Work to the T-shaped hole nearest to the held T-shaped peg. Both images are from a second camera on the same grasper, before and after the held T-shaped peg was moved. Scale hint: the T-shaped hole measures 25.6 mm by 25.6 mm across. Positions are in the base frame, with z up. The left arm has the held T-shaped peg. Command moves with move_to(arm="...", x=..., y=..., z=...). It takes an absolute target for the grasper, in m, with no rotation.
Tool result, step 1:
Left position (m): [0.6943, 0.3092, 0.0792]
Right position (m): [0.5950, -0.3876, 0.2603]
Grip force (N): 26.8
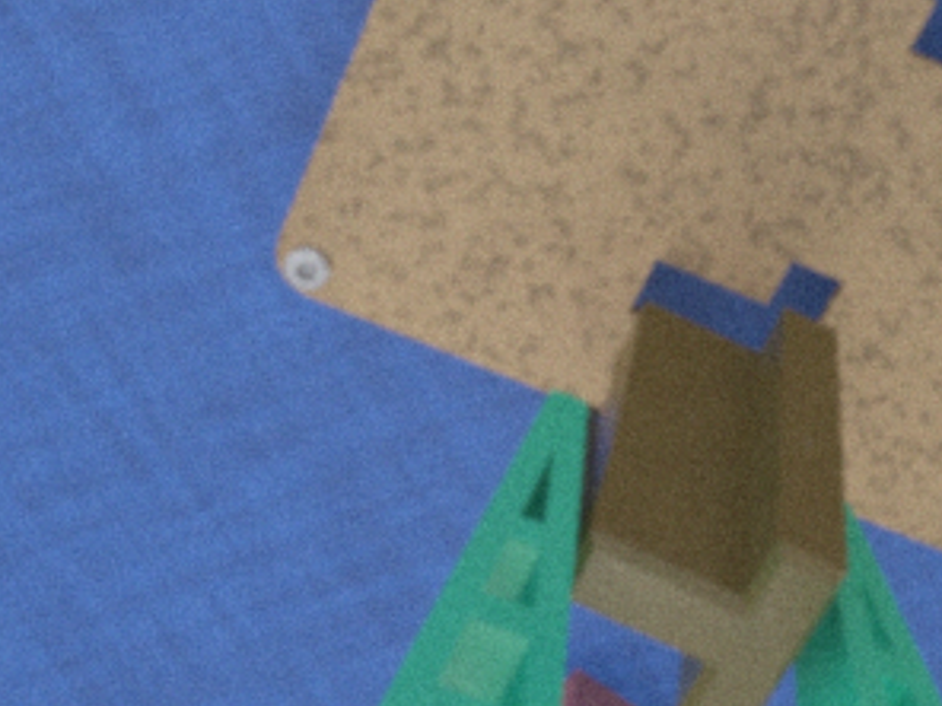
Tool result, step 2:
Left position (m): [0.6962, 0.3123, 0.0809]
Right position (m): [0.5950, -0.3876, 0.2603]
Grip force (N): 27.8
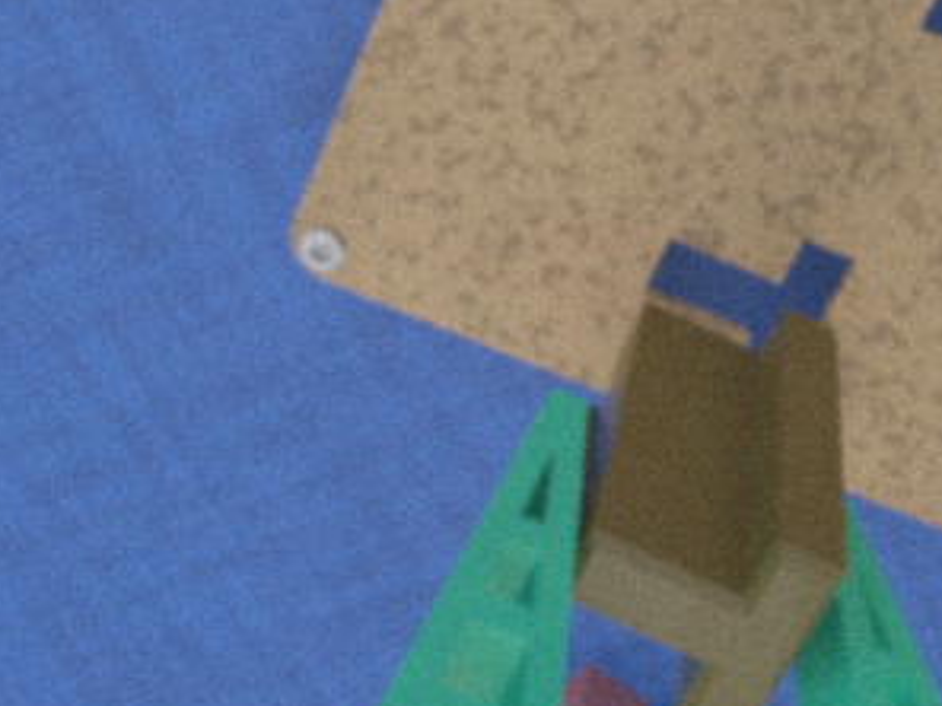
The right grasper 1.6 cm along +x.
move_to(arm="right", x=0.6110, y=-0.3876, z=0.2603)

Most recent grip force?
27.8 N

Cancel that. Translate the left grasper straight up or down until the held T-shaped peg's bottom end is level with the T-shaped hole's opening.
move_to(arm="left", x=0.6962, y=0.3123, z=0.0739)

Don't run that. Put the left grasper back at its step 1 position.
move_to(arm="left", x=0.6943, y=0.3092, z=0.0792)
